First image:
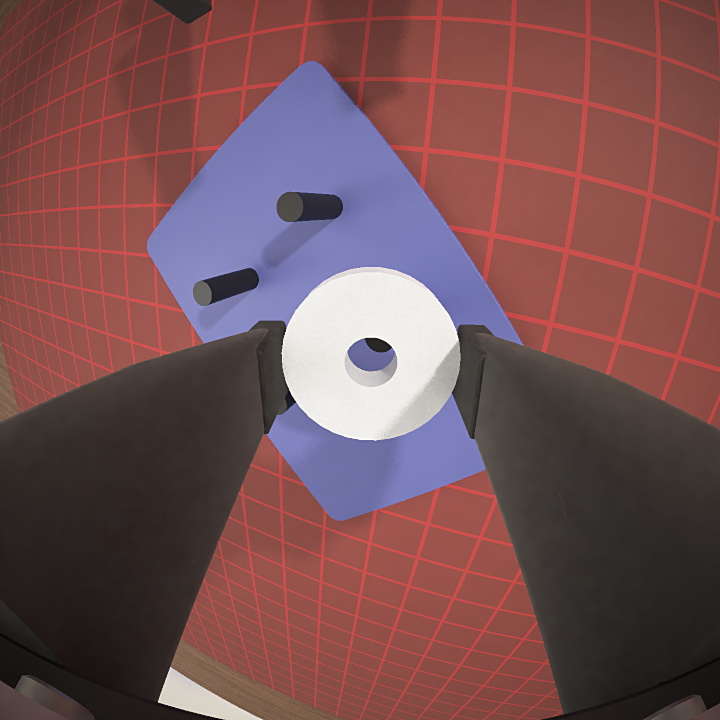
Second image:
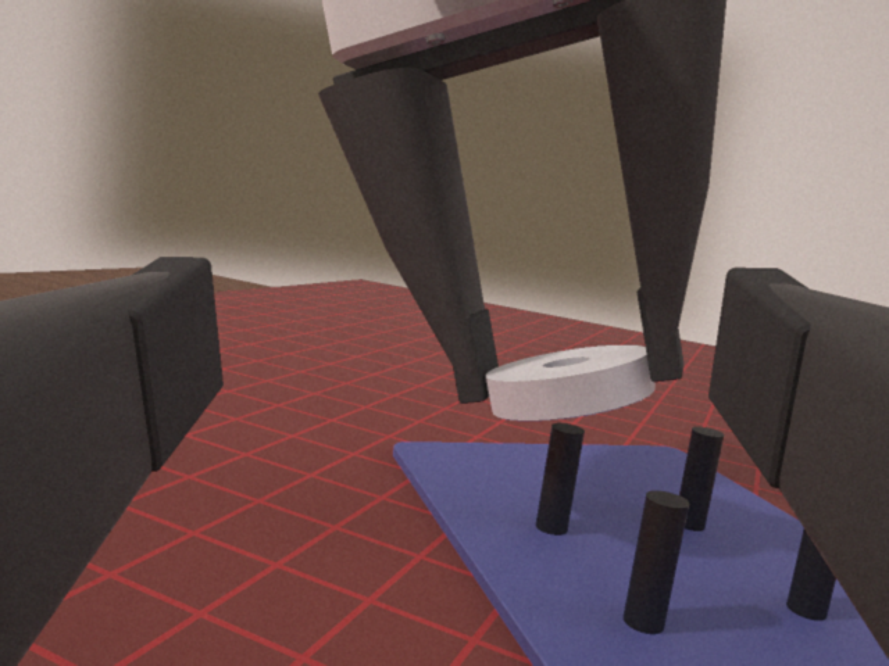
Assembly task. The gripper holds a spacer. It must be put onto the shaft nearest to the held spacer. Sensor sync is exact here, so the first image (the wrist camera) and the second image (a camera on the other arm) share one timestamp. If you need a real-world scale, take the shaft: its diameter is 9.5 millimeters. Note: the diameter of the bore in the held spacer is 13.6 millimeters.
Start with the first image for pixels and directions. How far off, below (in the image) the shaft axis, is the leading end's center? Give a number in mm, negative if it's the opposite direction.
0.8
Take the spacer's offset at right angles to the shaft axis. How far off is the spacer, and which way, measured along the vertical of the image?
0.8 mm toward the bottom
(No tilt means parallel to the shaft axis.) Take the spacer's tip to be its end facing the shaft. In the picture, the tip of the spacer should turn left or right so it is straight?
right
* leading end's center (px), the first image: (371, 349)
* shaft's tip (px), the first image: (379, 337)
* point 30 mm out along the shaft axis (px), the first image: (340, 374)
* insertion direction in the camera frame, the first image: [0.35, -0.34, 0.87]
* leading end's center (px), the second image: (572, 399)
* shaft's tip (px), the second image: (568, 428)
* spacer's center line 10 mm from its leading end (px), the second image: (566, 365)
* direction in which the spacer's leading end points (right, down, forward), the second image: [0.18, 0.98, 0.09]
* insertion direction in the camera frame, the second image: [-0.13, 0.98, 0.18]
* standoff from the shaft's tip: 8.4 mm
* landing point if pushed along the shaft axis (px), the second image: (567, 427)
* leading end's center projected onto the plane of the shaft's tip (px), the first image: (380, 340)
